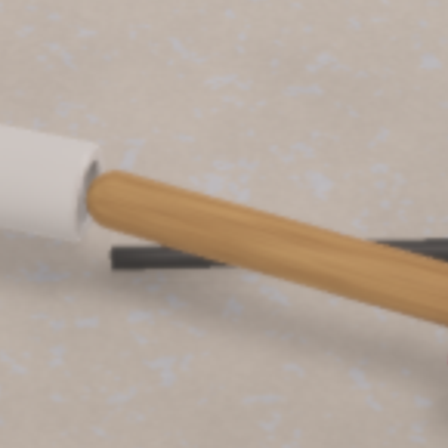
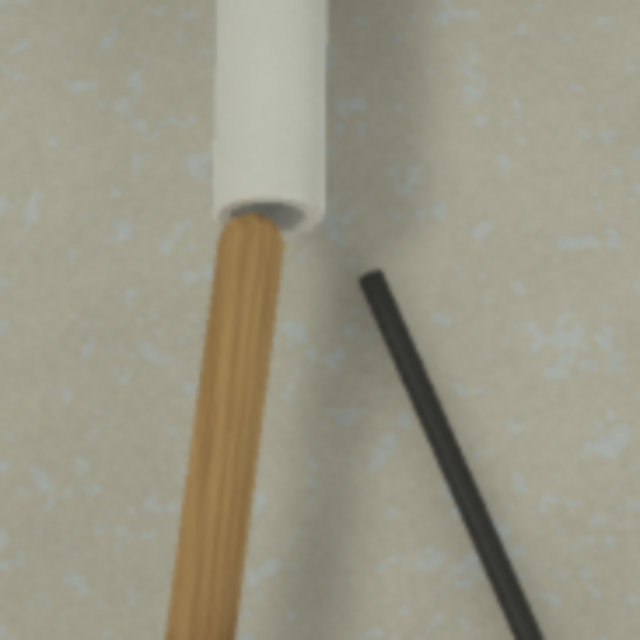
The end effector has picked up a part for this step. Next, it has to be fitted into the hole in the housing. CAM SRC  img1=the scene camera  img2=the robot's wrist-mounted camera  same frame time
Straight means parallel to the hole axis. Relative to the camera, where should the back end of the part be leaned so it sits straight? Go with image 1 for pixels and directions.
Away from the camera
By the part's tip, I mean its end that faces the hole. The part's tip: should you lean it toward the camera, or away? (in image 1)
toward
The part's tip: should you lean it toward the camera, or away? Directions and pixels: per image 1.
toward
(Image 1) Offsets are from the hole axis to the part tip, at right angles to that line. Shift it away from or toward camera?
Away
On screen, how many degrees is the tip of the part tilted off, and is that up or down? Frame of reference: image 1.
4°, up
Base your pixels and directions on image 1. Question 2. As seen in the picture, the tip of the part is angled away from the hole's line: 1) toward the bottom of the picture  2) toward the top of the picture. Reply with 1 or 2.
2
